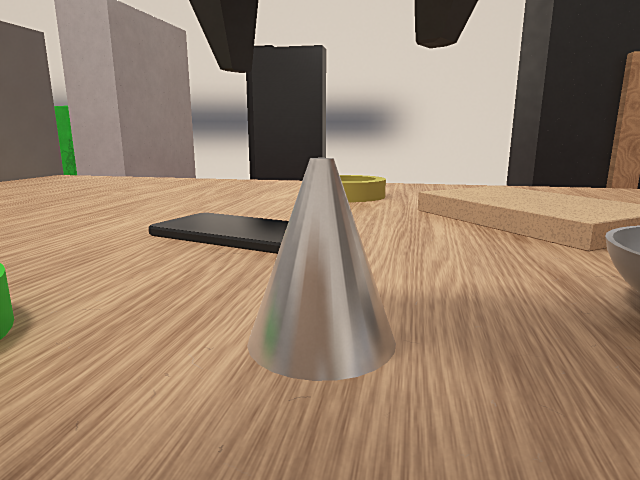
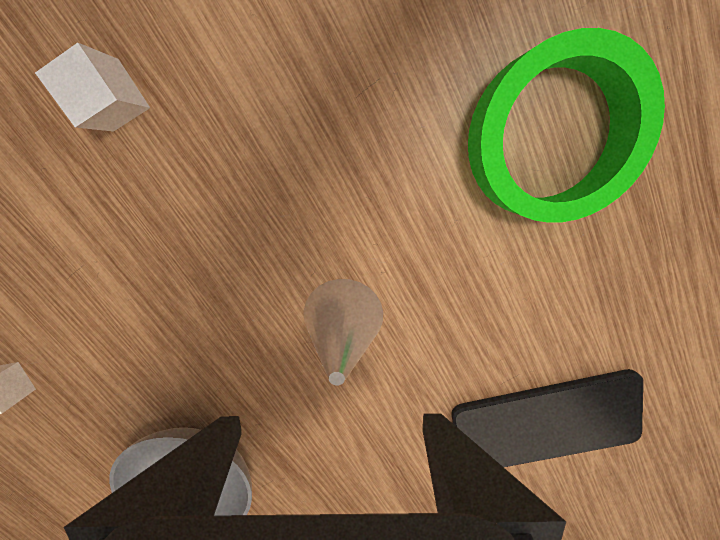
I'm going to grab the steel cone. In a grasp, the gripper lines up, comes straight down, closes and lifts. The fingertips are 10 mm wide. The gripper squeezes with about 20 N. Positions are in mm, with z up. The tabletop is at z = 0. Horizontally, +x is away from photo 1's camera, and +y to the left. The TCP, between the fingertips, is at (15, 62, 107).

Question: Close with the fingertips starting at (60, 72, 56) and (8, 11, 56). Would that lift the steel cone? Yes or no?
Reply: No
